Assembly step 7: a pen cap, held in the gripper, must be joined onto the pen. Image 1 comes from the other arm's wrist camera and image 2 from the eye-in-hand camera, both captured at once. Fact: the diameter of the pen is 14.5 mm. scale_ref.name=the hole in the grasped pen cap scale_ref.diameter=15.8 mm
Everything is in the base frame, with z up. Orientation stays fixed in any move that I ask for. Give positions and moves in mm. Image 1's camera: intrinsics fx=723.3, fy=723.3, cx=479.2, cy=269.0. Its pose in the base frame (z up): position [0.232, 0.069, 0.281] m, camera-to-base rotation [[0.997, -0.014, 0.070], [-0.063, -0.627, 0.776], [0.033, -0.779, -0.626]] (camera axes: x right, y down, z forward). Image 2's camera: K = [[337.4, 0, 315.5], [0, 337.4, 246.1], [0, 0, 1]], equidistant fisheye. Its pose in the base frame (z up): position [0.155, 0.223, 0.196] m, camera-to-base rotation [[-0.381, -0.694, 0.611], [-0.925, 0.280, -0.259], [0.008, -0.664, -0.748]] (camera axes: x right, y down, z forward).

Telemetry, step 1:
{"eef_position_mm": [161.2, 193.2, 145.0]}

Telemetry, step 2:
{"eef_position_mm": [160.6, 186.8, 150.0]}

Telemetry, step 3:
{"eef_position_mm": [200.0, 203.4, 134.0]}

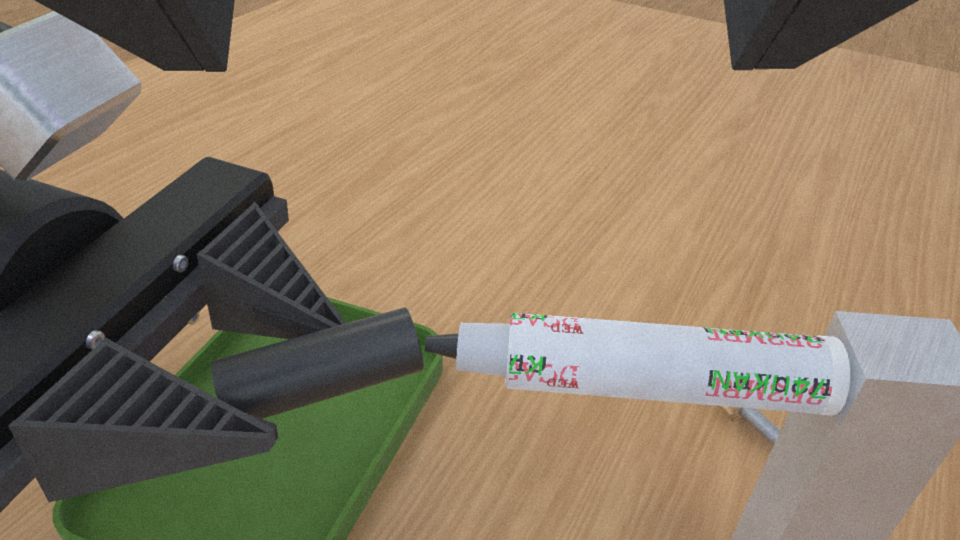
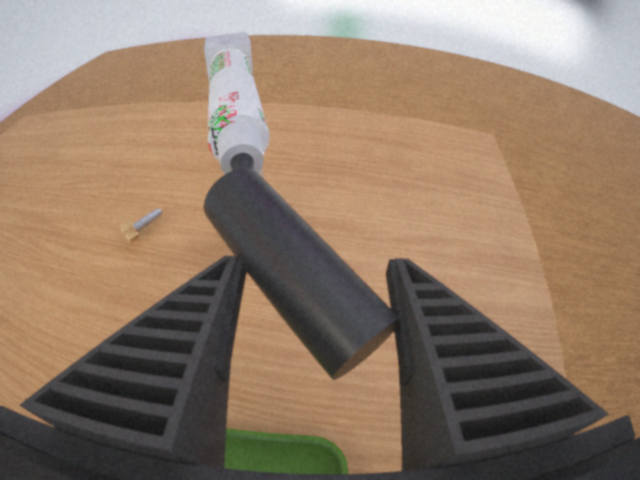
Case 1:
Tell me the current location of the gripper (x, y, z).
[200.0, 203.4, 134.0]

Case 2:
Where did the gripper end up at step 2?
[160.6, 186.8, 150.0]
